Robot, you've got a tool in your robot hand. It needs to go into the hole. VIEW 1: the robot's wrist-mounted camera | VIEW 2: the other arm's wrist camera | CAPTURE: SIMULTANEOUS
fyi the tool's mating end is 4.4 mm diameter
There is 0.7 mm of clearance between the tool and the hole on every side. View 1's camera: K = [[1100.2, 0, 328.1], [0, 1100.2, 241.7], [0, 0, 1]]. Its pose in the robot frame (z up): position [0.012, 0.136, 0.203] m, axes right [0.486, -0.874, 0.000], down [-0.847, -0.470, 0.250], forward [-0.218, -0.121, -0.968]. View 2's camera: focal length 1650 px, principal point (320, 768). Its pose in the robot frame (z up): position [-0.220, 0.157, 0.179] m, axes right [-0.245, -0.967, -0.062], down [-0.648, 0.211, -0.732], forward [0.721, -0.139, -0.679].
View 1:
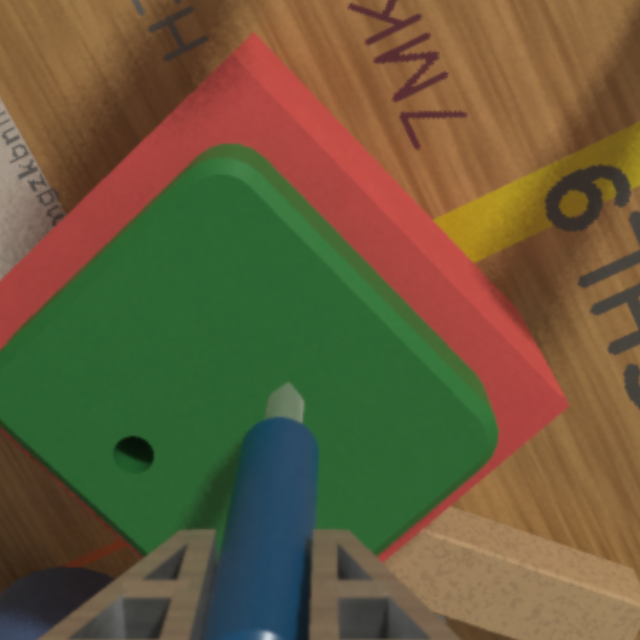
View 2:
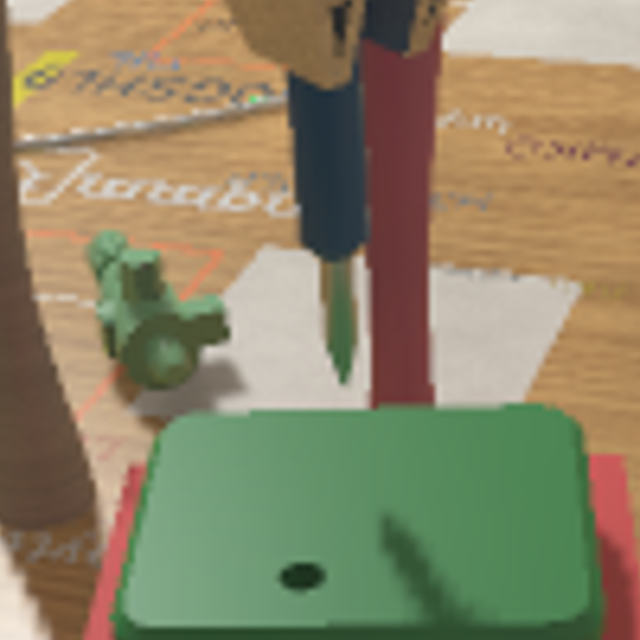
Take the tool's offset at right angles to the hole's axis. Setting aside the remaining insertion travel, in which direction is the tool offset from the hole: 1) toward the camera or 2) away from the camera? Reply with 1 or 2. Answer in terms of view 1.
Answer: 1
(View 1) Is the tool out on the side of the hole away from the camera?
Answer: No
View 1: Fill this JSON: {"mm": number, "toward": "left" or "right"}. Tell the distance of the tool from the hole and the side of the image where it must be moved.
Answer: {"mm": 18, "toward": "left"}
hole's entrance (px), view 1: (133, 455)
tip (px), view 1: (288, 384)
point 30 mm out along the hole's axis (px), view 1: (88, 570)
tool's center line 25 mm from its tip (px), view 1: (277, 473)
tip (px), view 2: (344, 386)
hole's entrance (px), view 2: (302, 576)
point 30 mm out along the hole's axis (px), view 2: (283, 353)
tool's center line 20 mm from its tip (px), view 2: (335, 239)
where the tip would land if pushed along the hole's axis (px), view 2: (349, 457)
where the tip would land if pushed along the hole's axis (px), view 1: (290, 355)
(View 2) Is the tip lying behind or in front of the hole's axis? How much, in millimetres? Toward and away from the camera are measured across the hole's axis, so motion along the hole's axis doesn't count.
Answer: 26 mm behind
